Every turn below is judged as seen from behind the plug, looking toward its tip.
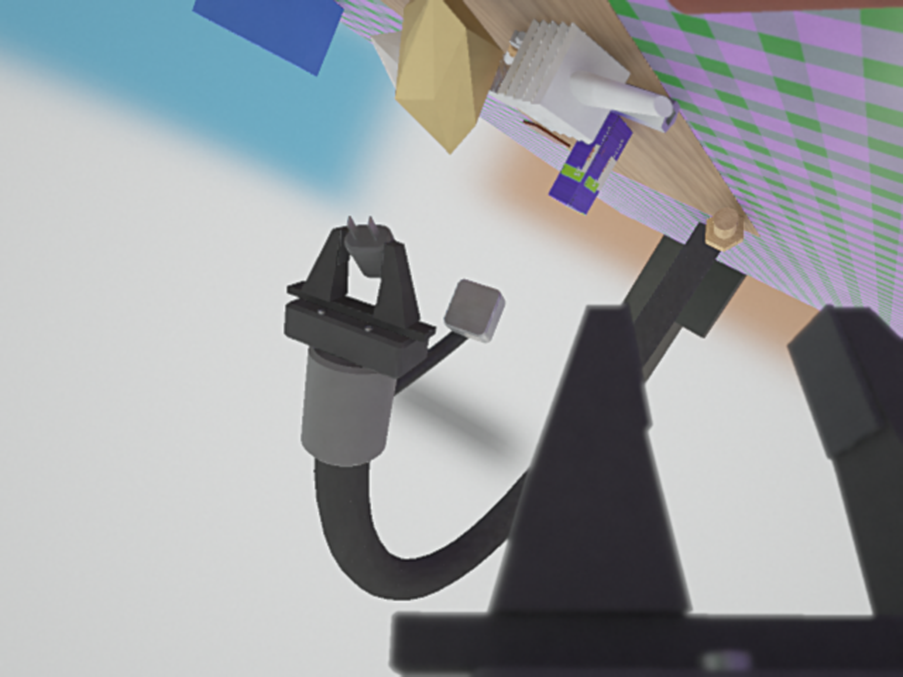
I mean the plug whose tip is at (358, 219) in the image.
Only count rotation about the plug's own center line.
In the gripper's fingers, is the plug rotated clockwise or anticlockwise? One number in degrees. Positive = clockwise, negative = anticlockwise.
16.3
